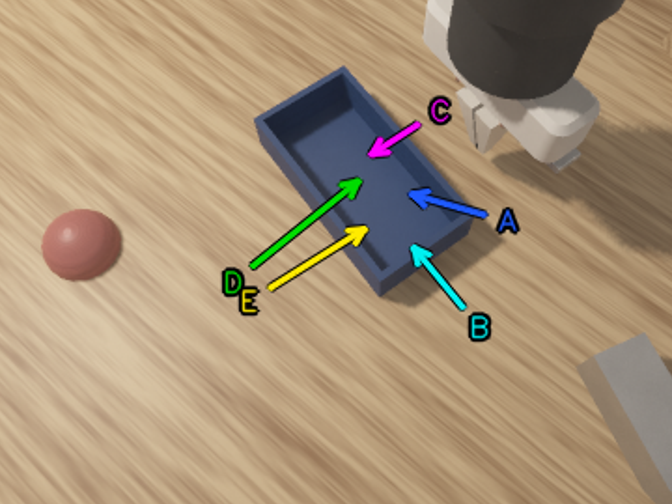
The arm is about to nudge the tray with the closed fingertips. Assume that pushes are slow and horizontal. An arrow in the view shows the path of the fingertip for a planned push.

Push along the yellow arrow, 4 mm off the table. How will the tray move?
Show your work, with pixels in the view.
The push goes from [270, 287] to [364, 229].
In the view, it goes mostly right.
The center of mass is at [360, 180]. Projected to the push's height, it's at [361, 184].
The push's line passes below the center of mass.
Pushing right, below the center of mass, turns it counterclockwise.
Answer: It slides, and turns counterclockwise by about 15° (seen from above).
